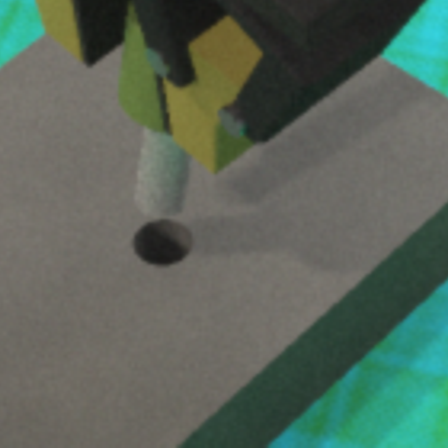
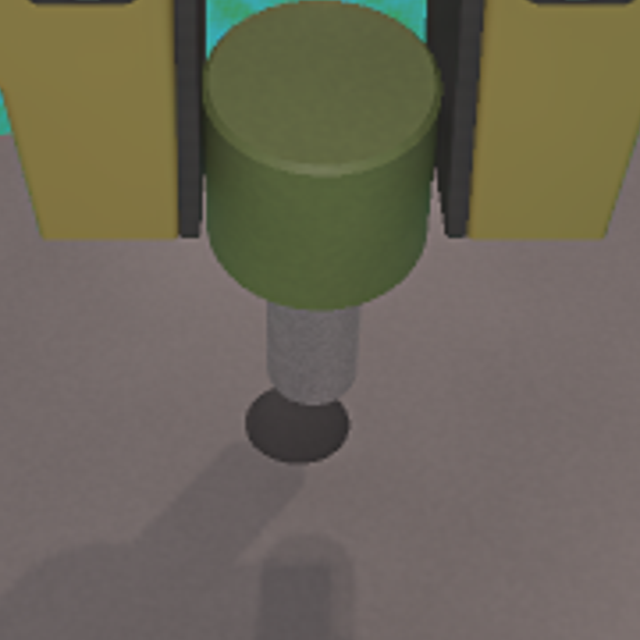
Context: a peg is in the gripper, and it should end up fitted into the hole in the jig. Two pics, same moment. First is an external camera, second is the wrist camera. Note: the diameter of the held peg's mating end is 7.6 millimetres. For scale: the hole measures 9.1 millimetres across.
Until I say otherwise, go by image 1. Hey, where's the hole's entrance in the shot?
(163, 242)

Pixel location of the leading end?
(159, 202)

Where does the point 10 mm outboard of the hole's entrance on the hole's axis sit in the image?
(161, 195)

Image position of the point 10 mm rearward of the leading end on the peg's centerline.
(167, 150)

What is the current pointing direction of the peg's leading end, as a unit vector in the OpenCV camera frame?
[-0.14, 0.87, 0.48]

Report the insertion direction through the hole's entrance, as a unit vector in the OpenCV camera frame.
[-0.02, 0.82, 0.57]

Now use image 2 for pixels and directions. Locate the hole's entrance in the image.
(297, 423)

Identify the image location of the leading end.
(312, 370)

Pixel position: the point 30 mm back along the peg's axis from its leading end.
(319, 132)

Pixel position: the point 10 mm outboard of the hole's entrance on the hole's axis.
(299, 341)

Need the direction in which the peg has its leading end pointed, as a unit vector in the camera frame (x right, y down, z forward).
[0.01, 0.69, 0.73]

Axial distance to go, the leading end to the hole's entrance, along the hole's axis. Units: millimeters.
7.2 mm

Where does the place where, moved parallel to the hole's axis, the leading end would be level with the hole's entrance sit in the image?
(310, 427)

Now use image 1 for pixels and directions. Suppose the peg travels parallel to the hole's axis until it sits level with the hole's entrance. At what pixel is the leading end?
(160, 236)

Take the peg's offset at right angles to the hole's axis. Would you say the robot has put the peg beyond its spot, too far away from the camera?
Yes

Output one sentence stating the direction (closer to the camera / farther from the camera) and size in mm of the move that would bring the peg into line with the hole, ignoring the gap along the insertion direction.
Move it 1.2 mm closer to the camera.

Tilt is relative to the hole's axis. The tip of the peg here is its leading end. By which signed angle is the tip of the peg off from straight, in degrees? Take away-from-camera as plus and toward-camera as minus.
-6°

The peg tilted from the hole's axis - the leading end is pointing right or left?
left

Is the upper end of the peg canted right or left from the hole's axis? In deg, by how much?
right, 7°
